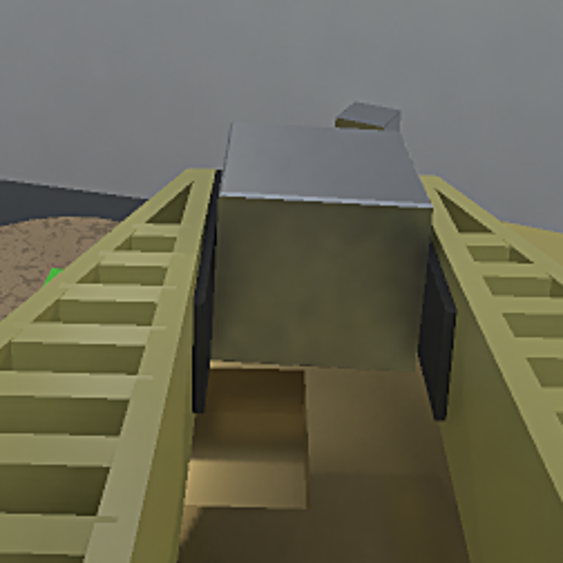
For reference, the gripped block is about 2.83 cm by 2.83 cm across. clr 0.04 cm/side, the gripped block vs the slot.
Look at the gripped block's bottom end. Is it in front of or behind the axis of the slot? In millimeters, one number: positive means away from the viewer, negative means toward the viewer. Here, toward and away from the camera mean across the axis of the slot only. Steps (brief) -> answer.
Bottom at [308, 310], slot at [216, 428]
Gap along the axis ≈ 20.5 mm
Pushed straight in, it lands at [303, 420]
Its miss has a component of 10.8 px away from the viewer
Scale that way ≈ 4.62 px/mm
Offset = 10.8 / 4.62 = 2.3 mm
So: 2.3
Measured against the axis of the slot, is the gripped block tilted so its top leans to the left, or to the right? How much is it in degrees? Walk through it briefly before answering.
Bottom at [308, 310]
20 mm back along its center line: [317, 191]
If it were straight, that would be at [314, 193]
The difference has a component of 4.2 px to the right
At about 6.68 px/mm, that's 4.2 / 6.68 = 0.6 mm
Its top leans asin(0.6 / 20) = 2° that way, so its bottom points to the left
So: 2 degrees right
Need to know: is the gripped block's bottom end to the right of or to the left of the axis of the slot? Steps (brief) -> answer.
Bottom at [308, 310], slot at [216, 428]
Gap along the axis ≈ 20.5 mm
Pushed straight in, it lands at [303, 420]
Its miss has a component of 87.2 px to the right
Scale that way ≈ 6.21 px/mm
Offset = 87.2 / 6.21 = 14.0 mm
So: right
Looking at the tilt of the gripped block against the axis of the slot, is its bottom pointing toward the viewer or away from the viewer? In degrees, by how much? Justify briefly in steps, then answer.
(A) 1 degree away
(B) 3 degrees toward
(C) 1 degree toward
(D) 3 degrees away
If it were straight, the gripped block would be seen about 55° from end-on
It's seen about 58° from end-on
Its top leans 58 - 55 = 3° away from the viewer, so its bottom points toward the viewer
So: B
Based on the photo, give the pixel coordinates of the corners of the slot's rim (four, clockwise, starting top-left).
[140, 364], [304, 369], [311, 509], [106, 502]
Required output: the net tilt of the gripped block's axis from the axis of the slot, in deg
3
